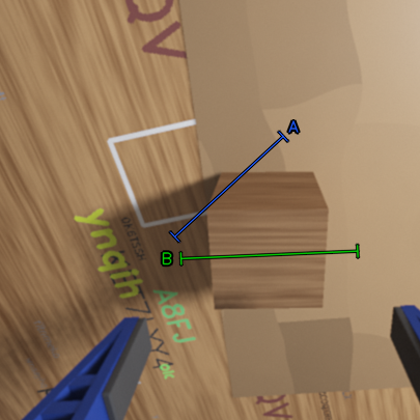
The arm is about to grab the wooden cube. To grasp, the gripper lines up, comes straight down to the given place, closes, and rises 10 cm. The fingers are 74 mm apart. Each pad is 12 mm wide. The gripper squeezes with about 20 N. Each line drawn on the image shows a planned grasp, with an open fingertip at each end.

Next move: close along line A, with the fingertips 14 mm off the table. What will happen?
It slips out as the fingers close.
